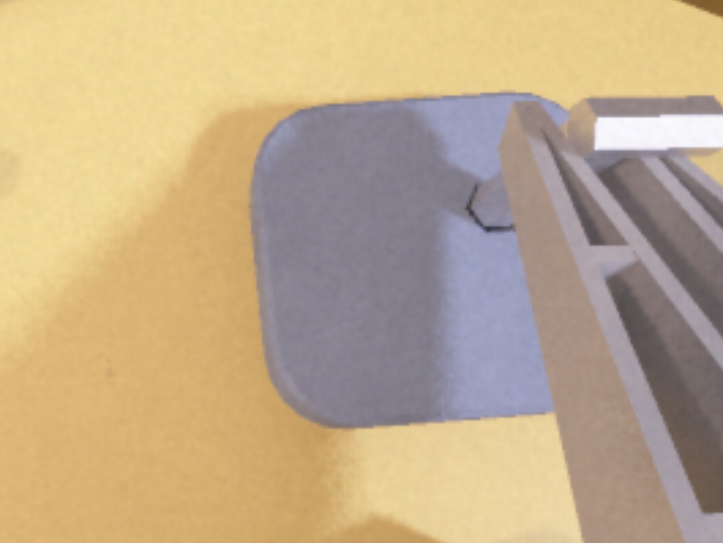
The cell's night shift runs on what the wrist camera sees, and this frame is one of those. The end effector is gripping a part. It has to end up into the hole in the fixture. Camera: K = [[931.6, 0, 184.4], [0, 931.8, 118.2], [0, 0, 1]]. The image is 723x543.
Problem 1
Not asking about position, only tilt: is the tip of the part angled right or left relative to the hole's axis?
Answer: Left

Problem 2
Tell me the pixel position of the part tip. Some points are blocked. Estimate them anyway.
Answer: (492, 207)

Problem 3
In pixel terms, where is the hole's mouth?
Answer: (495, 207)

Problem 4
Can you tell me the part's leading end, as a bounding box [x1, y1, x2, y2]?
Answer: [473, 189, 511, 224]

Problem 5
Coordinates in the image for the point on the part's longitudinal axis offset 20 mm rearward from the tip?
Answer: (552, 166)

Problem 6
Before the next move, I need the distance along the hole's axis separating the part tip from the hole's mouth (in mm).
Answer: 0.4

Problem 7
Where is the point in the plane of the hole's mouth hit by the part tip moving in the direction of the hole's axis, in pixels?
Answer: (491, 207)

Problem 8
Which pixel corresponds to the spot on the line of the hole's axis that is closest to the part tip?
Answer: (496, 206)
